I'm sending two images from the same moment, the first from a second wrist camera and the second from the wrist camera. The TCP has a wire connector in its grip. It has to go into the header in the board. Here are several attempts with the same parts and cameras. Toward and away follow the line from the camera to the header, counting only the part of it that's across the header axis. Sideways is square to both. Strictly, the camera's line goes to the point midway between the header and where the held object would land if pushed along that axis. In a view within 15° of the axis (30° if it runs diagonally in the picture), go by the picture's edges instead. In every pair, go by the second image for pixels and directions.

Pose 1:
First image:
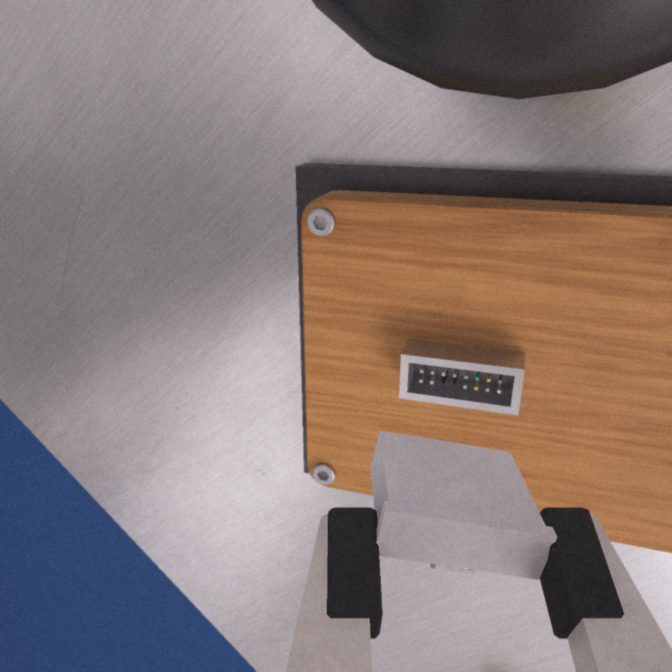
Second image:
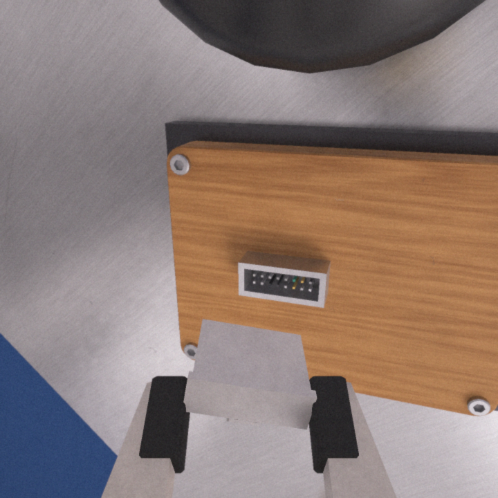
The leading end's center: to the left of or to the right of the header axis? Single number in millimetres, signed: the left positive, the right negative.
1
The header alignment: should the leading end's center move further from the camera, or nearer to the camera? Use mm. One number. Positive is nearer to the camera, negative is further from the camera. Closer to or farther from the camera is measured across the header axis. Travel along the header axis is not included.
-2
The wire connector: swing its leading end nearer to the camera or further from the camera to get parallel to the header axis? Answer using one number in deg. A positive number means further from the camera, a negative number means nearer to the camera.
-6.9
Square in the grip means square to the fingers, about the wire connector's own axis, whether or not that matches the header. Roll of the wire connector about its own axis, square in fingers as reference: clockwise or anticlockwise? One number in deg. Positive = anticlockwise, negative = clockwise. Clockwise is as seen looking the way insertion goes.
-10.9
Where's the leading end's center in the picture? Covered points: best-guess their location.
(248, 339)
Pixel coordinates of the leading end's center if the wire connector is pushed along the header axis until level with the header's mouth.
(280, 278)
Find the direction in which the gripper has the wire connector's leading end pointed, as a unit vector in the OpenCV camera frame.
[0.00, -0.39, 0.92]
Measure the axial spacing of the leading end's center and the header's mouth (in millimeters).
33 mm

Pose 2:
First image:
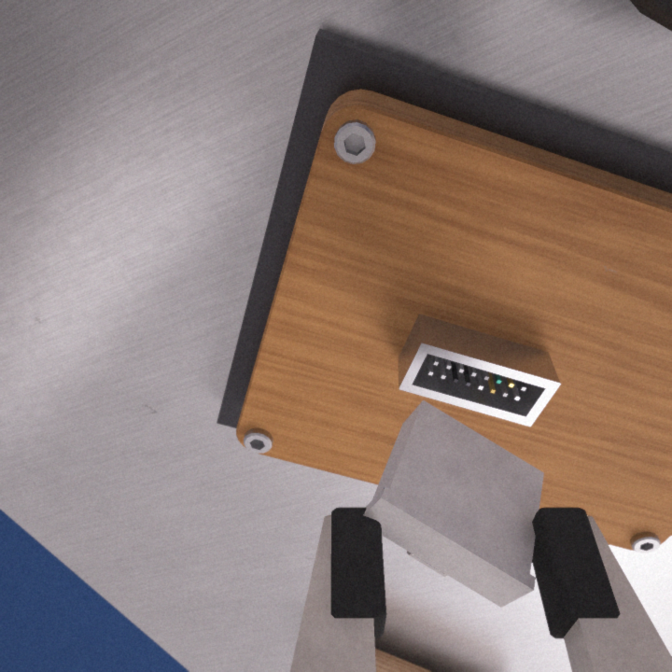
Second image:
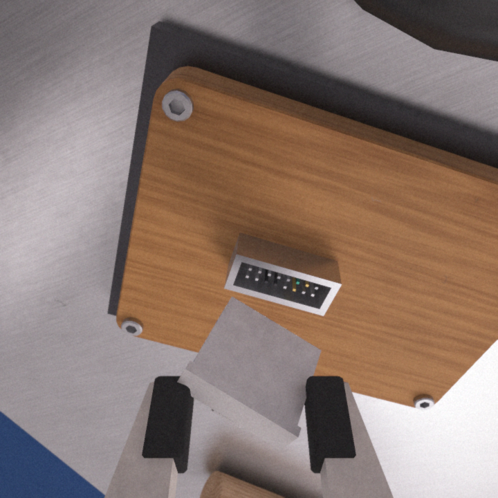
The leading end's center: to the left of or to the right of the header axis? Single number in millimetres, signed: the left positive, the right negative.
3
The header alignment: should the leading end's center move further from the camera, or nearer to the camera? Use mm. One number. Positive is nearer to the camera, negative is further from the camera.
2
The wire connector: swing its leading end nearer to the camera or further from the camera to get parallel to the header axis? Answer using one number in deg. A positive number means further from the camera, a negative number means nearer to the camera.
3.4
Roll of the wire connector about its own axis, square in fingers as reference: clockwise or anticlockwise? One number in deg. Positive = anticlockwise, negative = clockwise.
-23.3
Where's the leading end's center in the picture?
(270, 330)
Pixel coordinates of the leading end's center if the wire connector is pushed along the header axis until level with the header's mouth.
(271, 292)
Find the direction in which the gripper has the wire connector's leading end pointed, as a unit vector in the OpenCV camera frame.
[0.36, -0.59, 0.72]
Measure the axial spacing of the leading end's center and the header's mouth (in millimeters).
13 mm

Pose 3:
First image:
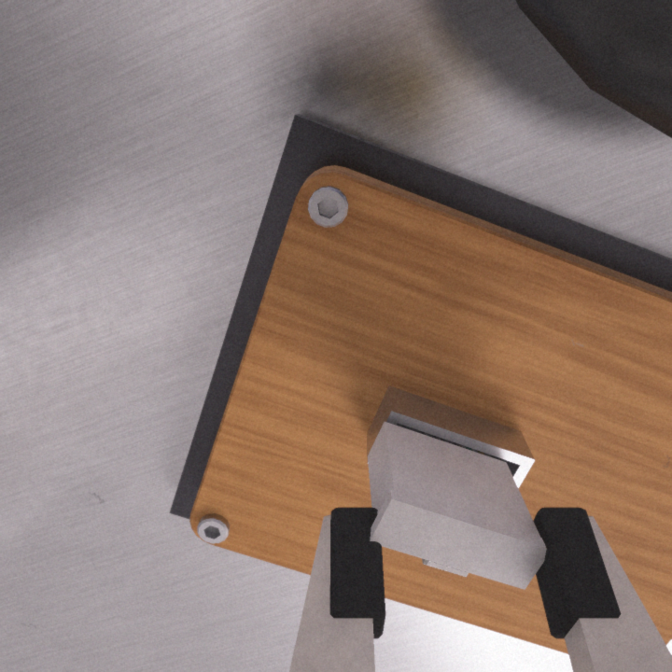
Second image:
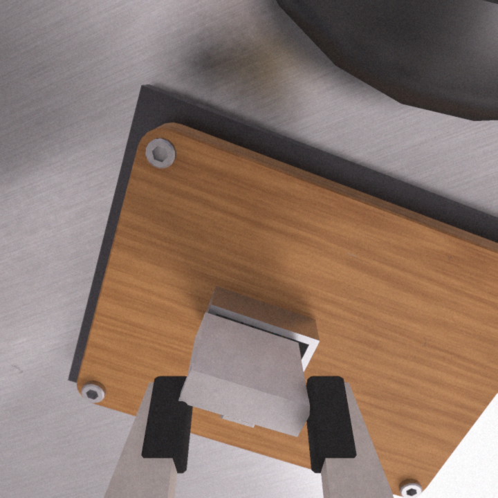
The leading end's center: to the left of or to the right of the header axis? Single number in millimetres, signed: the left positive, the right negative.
3
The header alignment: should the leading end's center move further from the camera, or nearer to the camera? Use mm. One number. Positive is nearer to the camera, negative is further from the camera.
-1
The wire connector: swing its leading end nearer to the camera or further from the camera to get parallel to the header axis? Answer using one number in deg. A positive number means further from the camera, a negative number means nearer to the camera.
0.5
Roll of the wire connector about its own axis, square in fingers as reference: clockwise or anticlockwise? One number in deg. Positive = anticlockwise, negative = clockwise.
-21.0
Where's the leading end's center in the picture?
(246, 339)
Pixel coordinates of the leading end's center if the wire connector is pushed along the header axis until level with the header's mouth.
(246, 338)
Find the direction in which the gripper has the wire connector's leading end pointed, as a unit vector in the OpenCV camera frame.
[0.00, -0.39, 0.92]
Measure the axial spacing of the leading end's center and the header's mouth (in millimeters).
1 mm

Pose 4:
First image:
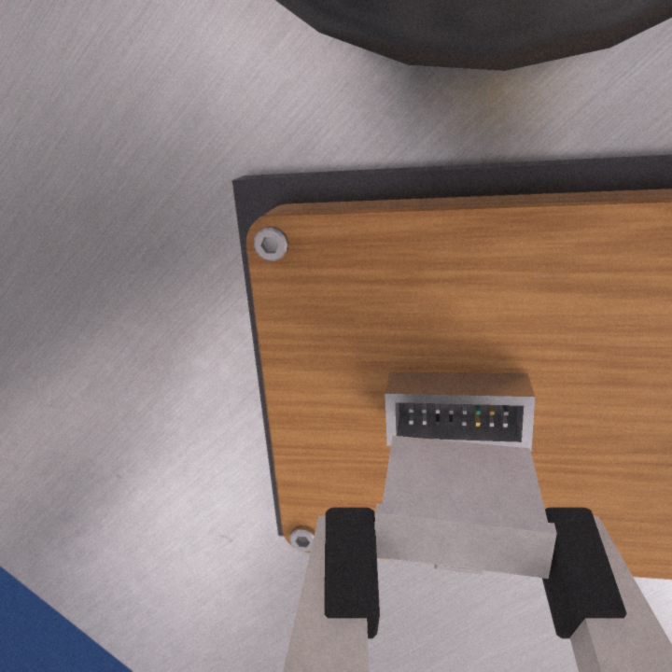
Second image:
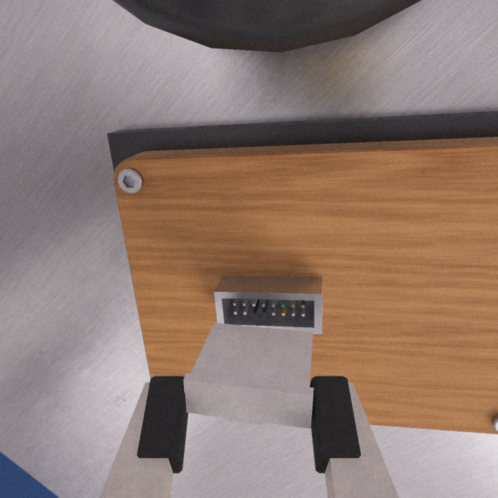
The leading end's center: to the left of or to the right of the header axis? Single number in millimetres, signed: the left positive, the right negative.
0
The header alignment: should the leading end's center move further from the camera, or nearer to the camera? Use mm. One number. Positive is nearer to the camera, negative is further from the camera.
2
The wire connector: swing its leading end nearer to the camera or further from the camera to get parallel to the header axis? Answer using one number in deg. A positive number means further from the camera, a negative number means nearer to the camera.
0.0
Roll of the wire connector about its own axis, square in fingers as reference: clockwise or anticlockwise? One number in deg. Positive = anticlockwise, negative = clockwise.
0.0
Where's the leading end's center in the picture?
(262, 340)
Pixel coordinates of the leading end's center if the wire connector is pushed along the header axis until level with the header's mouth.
(267, 319)
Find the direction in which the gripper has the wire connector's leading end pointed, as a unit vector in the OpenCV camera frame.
[0.17, -0.38, 0.91]
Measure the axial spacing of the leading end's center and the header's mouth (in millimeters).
9 mm

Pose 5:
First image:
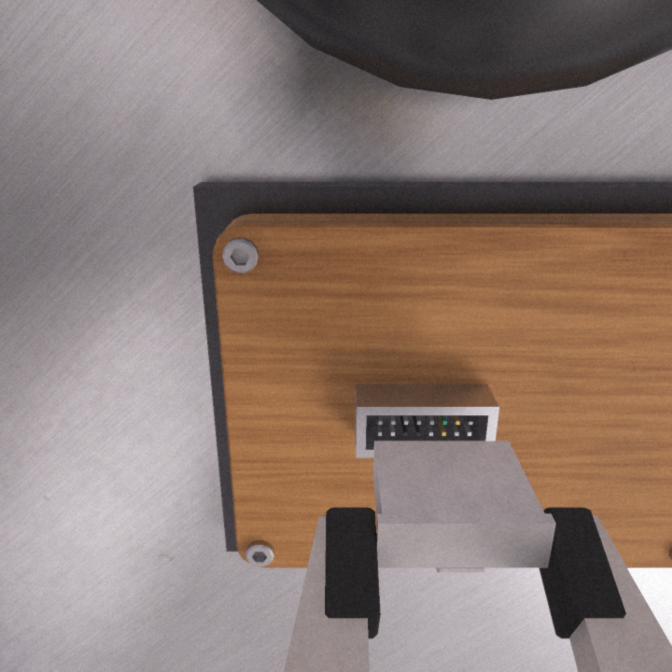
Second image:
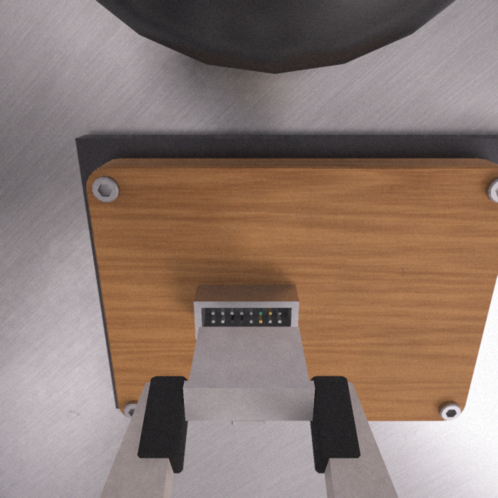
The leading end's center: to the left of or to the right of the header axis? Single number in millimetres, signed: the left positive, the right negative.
-1
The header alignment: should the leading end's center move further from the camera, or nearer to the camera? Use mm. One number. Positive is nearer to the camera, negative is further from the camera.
-2
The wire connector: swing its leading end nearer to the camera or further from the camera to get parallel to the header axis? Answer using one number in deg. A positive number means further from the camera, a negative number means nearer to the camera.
0.4
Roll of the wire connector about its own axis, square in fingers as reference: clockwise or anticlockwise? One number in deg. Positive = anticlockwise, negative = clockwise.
0.0
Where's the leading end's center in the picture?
(249, 339)
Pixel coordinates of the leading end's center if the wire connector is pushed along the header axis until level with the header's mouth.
(249, 315)
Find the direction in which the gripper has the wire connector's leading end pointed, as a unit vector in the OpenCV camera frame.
[0.00, -0.39, 0.92]
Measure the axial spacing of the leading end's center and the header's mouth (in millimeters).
11 mm

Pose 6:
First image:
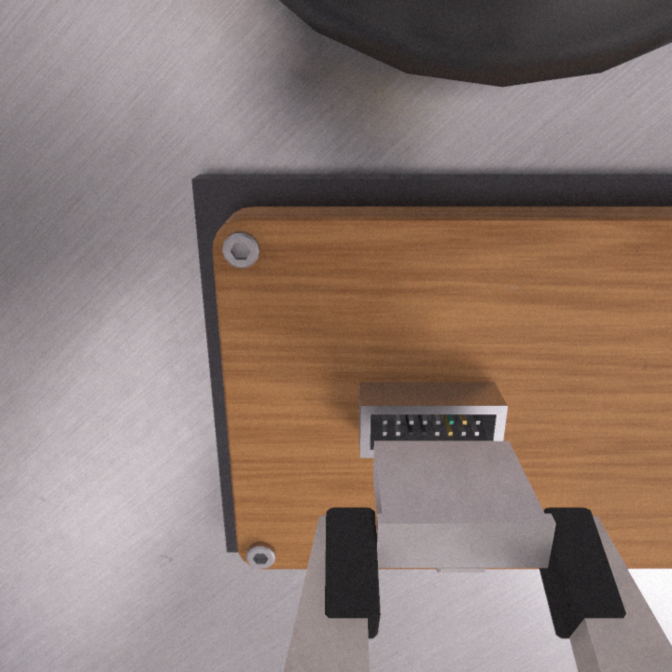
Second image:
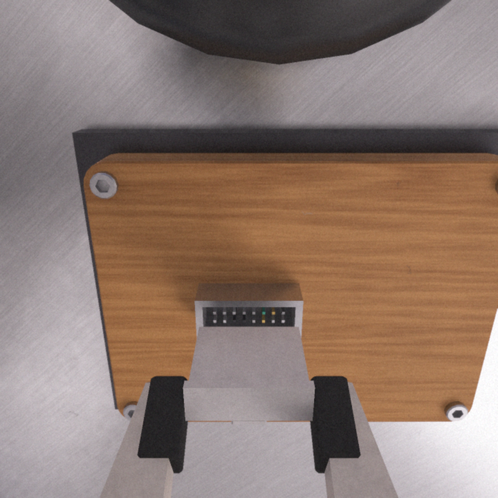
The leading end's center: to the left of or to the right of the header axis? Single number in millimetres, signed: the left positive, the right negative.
0
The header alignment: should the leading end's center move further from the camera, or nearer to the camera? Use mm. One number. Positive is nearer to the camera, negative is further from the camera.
0
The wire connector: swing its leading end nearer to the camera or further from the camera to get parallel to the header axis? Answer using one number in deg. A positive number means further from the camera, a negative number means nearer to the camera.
0.0
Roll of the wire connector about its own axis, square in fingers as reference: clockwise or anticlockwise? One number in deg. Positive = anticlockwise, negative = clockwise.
0.0
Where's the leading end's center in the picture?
(249, 339)
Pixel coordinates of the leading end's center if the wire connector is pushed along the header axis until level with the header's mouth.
(249, 320)
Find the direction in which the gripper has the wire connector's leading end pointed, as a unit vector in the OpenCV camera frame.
[0.00, -0.39, 0.92]
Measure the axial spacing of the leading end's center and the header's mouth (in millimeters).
8 mm
